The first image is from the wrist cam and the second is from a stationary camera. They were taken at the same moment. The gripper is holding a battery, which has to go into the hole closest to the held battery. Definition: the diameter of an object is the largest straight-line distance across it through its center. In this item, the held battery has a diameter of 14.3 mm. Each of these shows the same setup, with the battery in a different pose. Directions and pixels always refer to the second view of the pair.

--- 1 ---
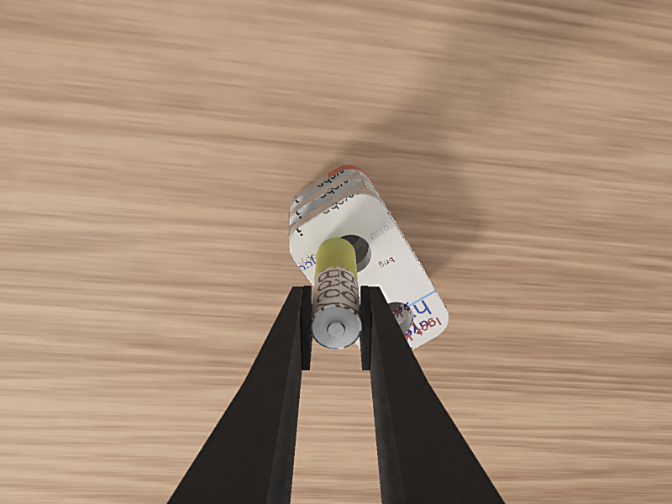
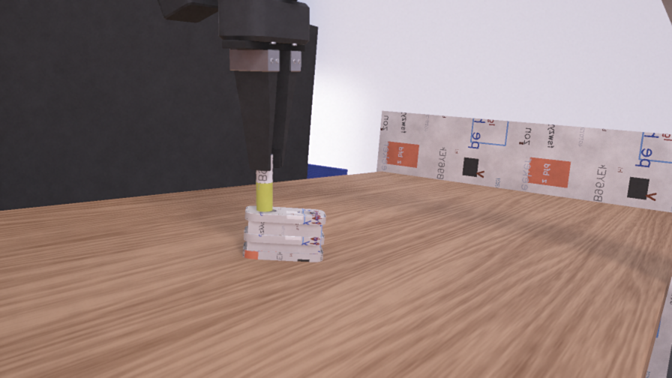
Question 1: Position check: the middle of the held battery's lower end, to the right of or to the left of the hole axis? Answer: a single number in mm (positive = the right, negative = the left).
-3
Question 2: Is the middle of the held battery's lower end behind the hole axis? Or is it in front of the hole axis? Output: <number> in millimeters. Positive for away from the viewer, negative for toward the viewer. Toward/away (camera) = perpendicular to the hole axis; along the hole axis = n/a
-4
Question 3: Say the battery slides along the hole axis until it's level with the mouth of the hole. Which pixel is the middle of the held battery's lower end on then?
(264, 211)

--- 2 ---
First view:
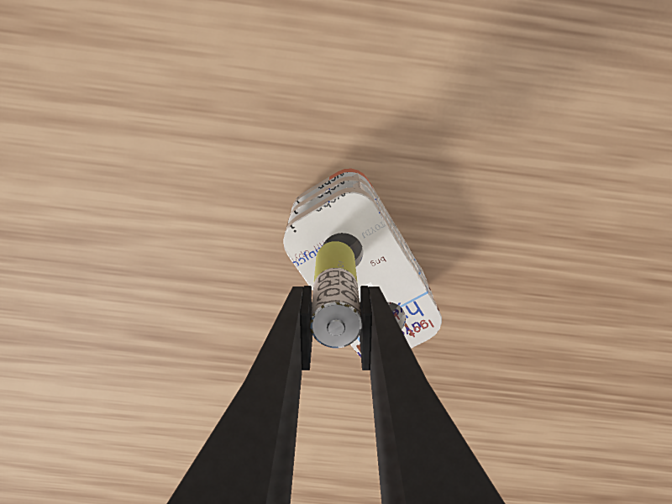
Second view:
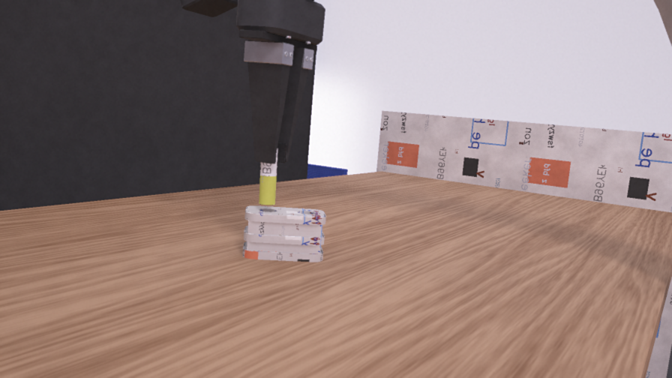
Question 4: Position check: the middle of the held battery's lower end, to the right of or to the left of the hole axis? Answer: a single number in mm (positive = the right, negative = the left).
-1
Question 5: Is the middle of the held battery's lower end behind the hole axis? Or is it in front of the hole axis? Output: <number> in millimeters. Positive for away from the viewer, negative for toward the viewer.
-2
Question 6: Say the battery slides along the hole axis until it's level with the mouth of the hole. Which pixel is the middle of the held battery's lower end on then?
(266, 210)

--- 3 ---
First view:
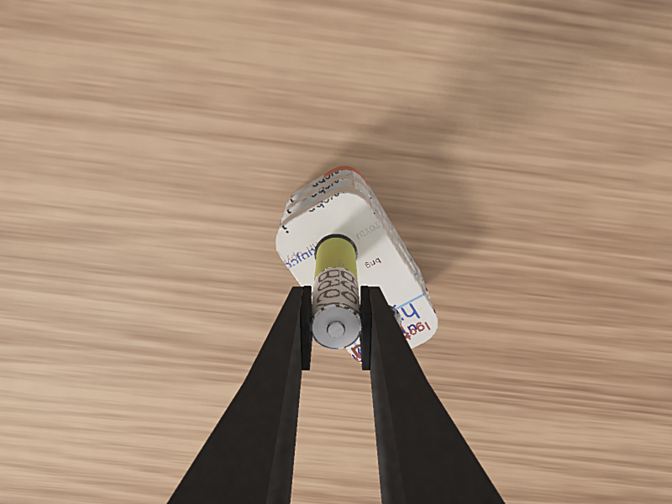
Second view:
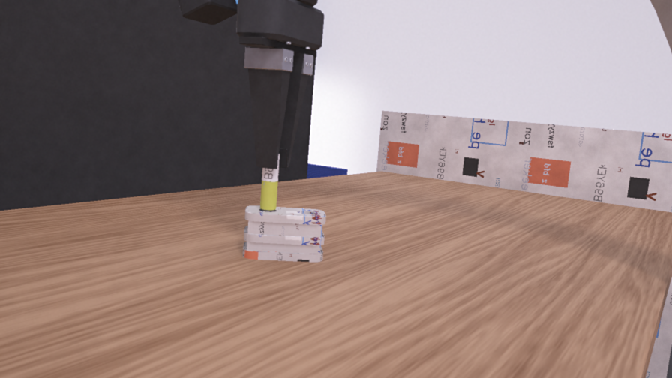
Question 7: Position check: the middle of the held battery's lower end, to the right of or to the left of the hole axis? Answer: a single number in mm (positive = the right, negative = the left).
0
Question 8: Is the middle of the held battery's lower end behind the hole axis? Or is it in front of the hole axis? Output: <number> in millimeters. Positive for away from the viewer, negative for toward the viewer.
0
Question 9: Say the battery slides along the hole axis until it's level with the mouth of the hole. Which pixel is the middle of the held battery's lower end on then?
(267, 210)

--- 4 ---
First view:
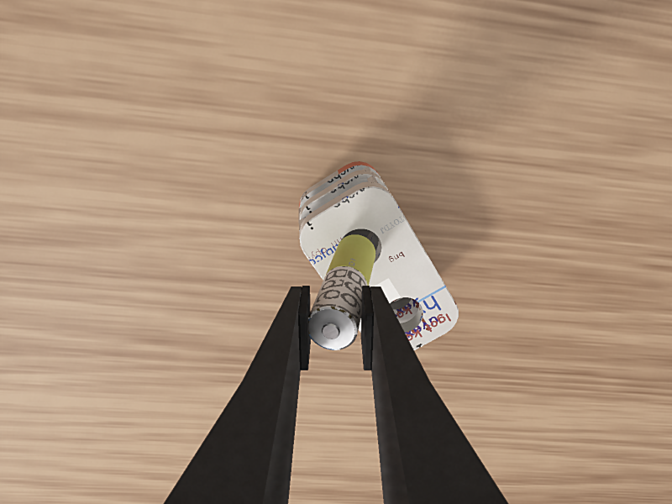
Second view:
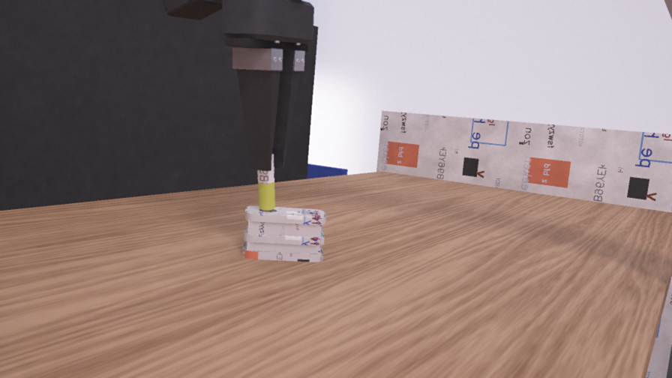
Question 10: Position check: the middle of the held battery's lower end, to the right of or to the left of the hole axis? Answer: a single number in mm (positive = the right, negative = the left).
-1
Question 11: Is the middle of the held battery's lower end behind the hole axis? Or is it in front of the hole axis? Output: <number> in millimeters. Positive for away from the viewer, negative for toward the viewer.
-2
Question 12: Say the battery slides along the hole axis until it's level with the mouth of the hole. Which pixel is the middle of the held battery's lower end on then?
(266, 210)

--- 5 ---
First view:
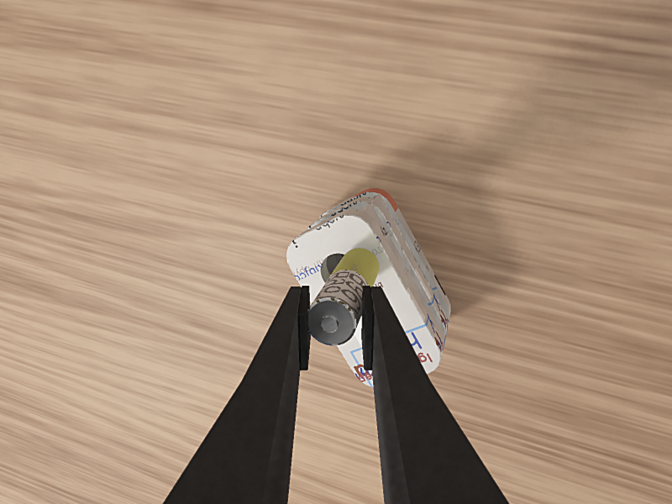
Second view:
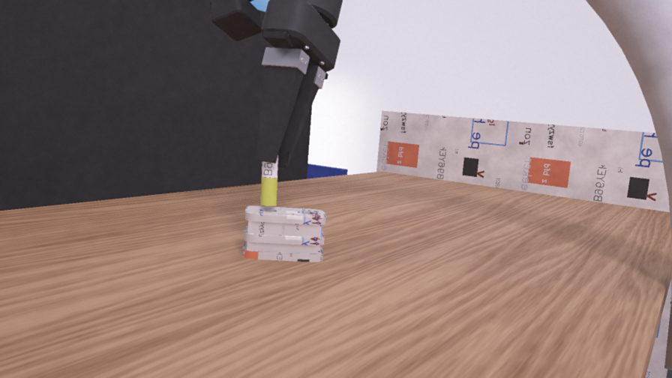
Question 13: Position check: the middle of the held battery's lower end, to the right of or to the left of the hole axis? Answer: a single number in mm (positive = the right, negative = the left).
0
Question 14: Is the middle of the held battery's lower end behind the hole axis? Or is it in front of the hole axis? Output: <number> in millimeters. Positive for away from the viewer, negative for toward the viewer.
10
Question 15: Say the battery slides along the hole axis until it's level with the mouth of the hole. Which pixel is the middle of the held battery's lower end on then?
(268, 208)
